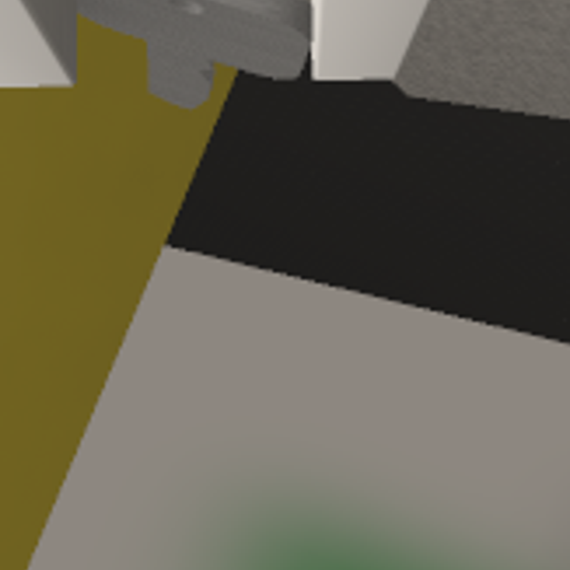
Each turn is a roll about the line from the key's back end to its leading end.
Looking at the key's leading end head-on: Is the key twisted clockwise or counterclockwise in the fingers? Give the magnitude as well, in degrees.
18° counterclockwise
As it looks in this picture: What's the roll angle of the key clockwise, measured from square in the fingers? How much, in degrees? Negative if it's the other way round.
18
